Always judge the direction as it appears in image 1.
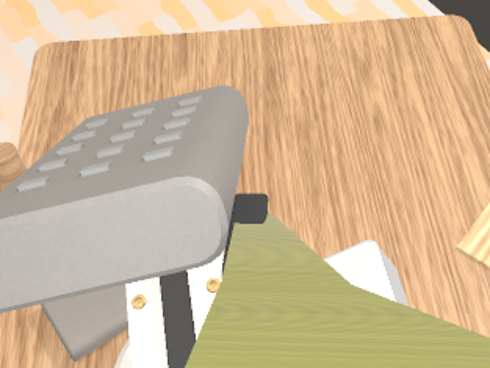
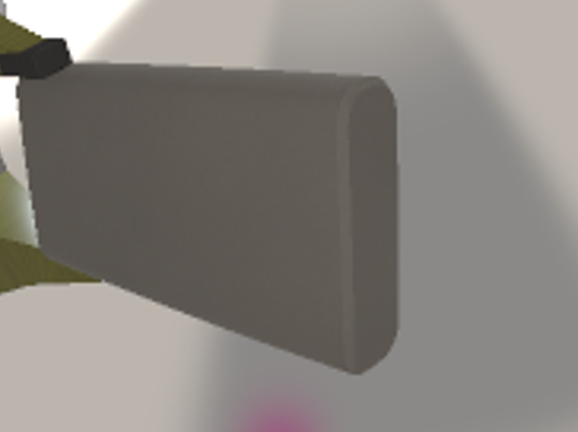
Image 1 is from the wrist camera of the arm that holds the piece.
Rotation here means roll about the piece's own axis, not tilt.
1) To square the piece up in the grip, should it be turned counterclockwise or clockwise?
Clockwise
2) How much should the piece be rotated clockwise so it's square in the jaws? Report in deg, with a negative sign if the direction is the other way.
+15
